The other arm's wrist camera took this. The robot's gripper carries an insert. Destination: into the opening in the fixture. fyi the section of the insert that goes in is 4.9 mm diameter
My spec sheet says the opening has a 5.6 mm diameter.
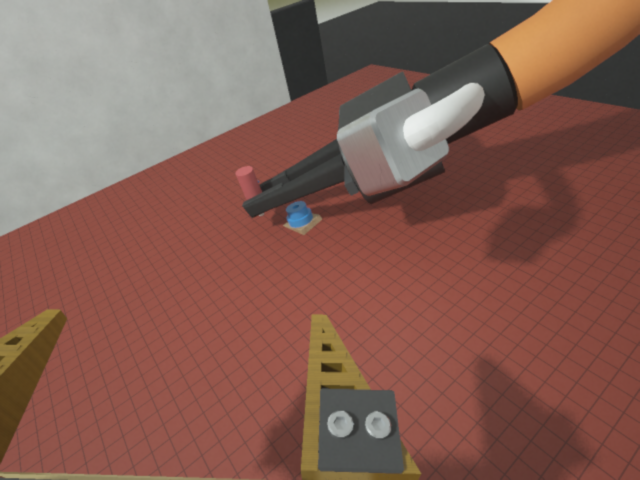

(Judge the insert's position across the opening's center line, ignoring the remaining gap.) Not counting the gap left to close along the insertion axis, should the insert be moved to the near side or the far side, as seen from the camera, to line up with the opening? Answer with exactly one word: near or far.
near

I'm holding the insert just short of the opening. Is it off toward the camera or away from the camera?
It's off away from the camera.

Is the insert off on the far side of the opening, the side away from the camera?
Yes

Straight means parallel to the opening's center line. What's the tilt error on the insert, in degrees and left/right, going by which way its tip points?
3° left

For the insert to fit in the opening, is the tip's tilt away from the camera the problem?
Yes

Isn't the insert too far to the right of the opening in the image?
No

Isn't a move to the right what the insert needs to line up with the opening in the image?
Yes
